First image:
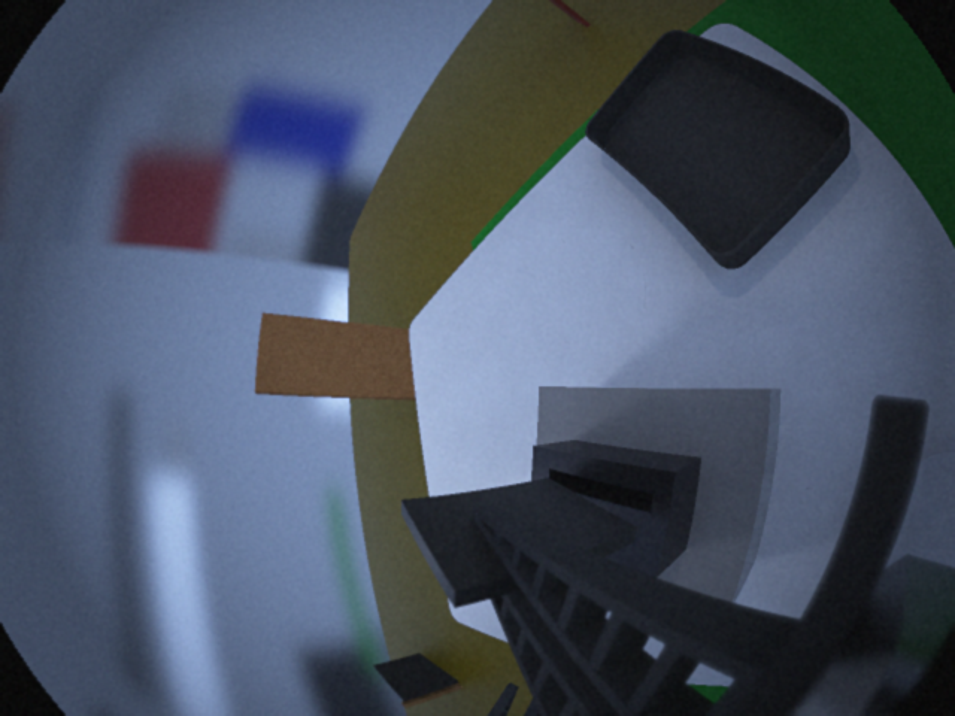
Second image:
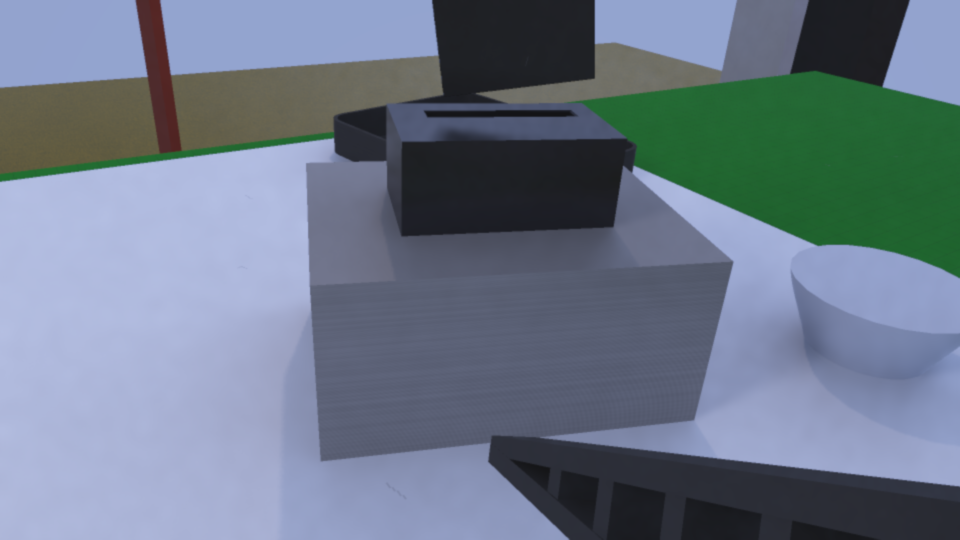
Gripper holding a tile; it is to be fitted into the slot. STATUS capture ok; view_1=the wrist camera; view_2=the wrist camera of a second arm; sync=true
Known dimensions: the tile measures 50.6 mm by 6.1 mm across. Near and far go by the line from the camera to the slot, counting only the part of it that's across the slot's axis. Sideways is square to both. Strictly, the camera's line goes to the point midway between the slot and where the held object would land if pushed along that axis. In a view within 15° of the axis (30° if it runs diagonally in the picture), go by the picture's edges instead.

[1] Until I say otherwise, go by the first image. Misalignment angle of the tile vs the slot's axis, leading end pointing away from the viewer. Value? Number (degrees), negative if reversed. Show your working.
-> If it were straight, the tile would be seen about 40° from end-on
It's seen about 49° from end-on
Its tail end leans 49 - 40 = 9° away from the viewer, so its leading end points toward the viewer
Answer: -9
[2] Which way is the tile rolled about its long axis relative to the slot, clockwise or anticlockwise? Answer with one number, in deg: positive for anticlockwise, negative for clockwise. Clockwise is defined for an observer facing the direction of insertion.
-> -7
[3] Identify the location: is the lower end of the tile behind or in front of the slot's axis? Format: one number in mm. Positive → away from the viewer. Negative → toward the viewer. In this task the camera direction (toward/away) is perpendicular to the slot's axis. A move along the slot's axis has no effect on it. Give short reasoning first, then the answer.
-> The first image: leading end at (586, 506), slot at (595, 490)
The second image: leading end at (518, 85), slot at (501, 113)
Let g be the gap along the axis, d the offset away from the first image's camera, and s the offset downward in the first image
s ≈ 5.1 mm
In the first image it looks 5.1 mm out along the axis: 0.61 g + 0.79 d - 0.02 s = 5.1
In the second image it looks 9.6 mm out along the axis: 0.96 g - 0.19 d - 0.18 s = 9.6
Solving: g = 10.6 mm, d = -1.6 mm
Answer: -1.6
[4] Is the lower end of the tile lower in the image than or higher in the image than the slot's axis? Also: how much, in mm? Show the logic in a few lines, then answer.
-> Leading end at (586, 506), slot at (595, 490)
Gap along the axis ≈ 10.6 mm
Pushed straight in, it lands at (602, 500)
Its miss has a component of 12.2 px toward the bottom of the picture
Scale that way ≈ 2.38 px/mm
Offset = 12.2 / 2.38 = 5.1 mm
Answer: Lower, 5.1 mm
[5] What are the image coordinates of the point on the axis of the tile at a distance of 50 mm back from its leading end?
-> (465, 537)
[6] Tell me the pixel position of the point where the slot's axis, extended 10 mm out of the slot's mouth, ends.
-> (580, 495)
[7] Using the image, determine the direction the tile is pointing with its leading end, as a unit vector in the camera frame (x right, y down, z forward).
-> [0.90, 0.03, 0.43]
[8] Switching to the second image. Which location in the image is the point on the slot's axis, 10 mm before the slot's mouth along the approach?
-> (504, 84)
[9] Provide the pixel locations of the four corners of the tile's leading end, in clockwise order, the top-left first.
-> (442, 91), (590, 73), (595, 78), (443, 97)
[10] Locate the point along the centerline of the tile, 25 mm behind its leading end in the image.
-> (513, 7)
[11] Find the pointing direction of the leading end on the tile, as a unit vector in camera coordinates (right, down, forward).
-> [0.09, 0.84, 0.53]
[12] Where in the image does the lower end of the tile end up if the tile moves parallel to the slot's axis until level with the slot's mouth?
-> (515, 116)
